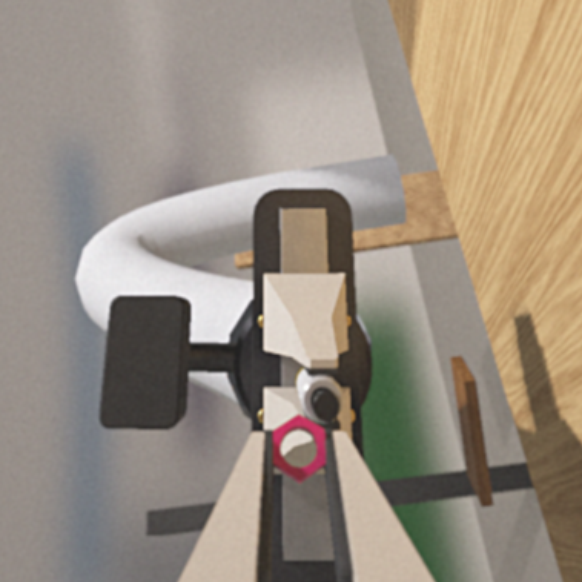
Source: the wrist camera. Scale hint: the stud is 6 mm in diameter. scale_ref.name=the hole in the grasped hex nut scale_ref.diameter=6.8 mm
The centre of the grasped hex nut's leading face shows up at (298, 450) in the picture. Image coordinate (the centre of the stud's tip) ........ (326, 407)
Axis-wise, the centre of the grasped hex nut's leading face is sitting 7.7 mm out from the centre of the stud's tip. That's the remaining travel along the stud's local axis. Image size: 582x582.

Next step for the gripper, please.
Tilt the grasped hex nut's back end 18° down in the image, pivoting on its leading end. Shift the grasped hex nut 6.1 mm right and 6.7 mm up in the image. Then guide it straight on.
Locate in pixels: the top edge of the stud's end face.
(326, 391)
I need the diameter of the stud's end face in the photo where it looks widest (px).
31
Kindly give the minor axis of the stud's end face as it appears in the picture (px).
28
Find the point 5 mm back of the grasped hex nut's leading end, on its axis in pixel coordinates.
(299, 446)
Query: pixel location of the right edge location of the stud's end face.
(340, 407)
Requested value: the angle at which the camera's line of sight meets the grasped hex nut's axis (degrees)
8
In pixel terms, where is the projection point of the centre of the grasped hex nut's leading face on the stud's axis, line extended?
(329, 412)
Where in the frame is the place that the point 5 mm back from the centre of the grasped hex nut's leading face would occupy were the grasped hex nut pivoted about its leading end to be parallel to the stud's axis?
(299, 456)
